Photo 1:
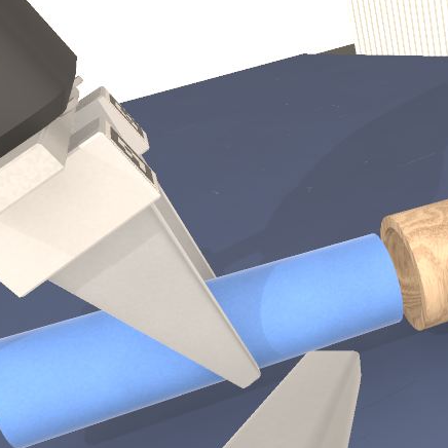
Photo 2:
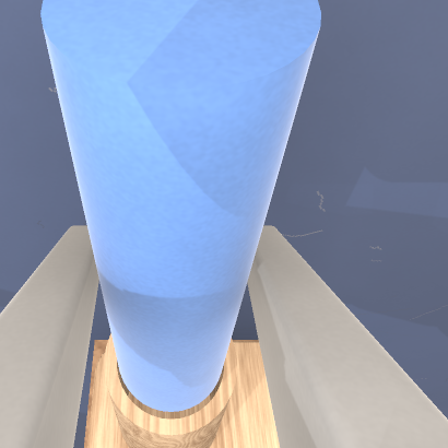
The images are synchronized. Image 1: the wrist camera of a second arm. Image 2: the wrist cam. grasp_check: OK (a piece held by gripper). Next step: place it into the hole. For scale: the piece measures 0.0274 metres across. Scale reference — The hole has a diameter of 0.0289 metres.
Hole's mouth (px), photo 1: [402, 273]
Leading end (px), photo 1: [385, 277]
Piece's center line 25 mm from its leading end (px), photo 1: [302, 303]
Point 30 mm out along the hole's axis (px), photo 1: [304, 304]
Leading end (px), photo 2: [170, 352]
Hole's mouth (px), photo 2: [170, 358]
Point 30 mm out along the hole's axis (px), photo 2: [172, 311]
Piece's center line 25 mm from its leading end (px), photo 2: [171, 312]
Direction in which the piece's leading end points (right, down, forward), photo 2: [0.00, 0.68, 0.74]
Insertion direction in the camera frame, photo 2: [0.00, 0.68, 0.74]
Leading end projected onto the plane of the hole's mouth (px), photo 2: [170, 360]
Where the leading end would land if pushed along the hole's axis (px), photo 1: [402, 272]
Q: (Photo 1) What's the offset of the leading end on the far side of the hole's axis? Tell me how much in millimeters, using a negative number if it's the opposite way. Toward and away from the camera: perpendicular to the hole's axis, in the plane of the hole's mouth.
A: -0.2
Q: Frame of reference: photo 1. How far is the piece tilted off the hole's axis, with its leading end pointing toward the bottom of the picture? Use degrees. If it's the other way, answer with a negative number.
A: 0
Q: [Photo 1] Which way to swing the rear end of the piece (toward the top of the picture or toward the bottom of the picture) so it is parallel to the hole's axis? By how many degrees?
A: 0°
